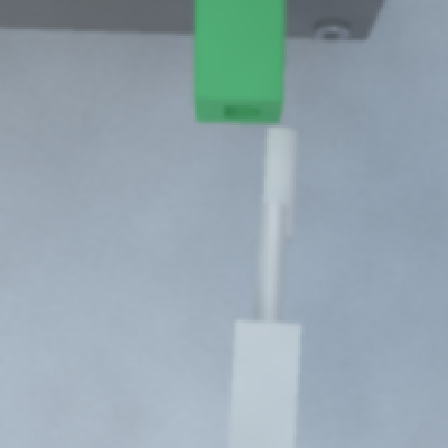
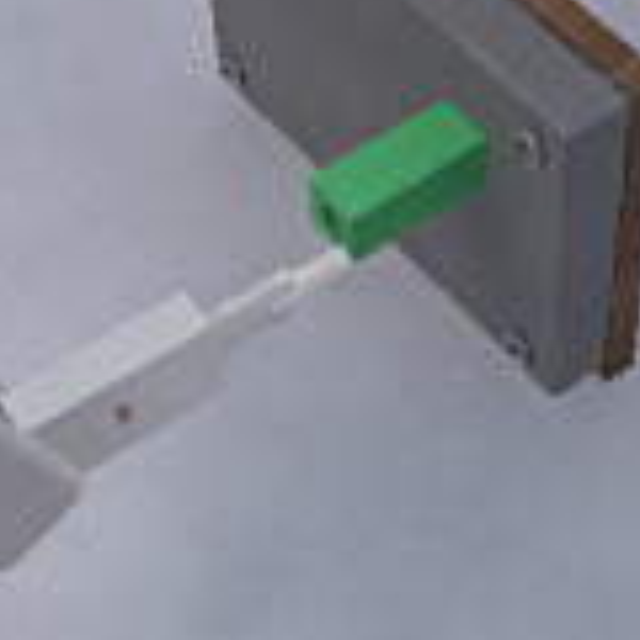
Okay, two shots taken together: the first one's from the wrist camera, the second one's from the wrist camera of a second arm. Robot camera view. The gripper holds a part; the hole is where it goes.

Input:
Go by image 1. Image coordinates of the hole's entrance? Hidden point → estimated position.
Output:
(238, 111)

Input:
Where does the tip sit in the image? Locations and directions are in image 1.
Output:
(278, 131)

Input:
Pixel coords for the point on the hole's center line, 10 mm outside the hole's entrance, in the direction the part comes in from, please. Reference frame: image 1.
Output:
(237, 219)

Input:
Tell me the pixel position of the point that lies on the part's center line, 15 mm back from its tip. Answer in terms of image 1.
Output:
(269, 289)

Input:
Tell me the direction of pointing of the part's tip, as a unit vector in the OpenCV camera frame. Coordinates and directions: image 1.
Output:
[0.06, -1.00, 0.01]

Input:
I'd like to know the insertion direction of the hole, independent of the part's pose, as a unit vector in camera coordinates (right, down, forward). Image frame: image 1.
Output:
[0.01, -1.00, 0.04]

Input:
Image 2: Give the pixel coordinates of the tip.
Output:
(345, 260)

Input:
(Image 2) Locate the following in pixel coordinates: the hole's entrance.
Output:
(331, 221)

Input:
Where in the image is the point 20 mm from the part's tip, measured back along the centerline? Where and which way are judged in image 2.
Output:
(191, 349)

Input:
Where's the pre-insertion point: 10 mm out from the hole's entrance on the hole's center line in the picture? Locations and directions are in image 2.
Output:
(257, 265)

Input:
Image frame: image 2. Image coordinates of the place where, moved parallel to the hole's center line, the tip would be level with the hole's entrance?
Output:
(353, 255)

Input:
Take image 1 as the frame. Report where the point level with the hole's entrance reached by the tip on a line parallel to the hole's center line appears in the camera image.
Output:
(279, 120)

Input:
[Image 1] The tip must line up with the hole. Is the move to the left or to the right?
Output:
left

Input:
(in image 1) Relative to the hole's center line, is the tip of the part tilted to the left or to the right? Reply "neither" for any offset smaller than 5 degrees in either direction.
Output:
neither

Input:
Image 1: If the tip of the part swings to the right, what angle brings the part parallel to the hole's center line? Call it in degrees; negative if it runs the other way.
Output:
-3

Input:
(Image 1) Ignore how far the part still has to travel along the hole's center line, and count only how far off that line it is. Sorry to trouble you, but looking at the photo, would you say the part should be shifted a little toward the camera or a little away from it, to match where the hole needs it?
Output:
toward

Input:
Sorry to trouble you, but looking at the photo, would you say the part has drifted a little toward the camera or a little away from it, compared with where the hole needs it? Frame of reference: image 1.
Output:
away
